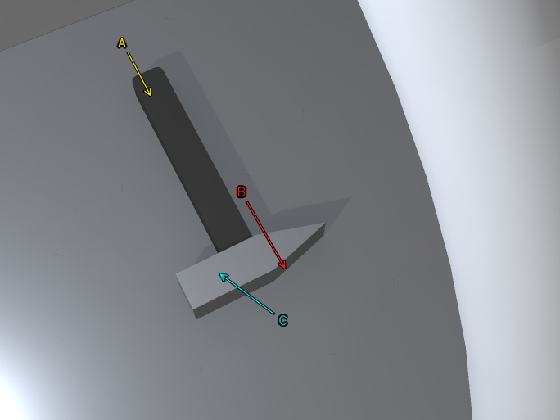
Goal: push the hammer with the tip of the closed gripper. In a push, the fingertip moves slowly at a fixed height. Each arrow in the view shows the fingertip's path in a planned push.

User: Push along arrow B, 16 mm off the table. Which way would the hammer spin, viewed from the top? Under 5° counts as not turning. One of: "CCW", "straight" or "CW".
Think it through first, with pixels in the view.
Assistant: The push goes from [247, 202] to [284, 267].
In the view, it goes mostly down.
The center of mass is at [237, 259].
The push's line passes right of the center of mass.
Pushing down, right of the center of mass, turns it clockwise.
Answer: CW
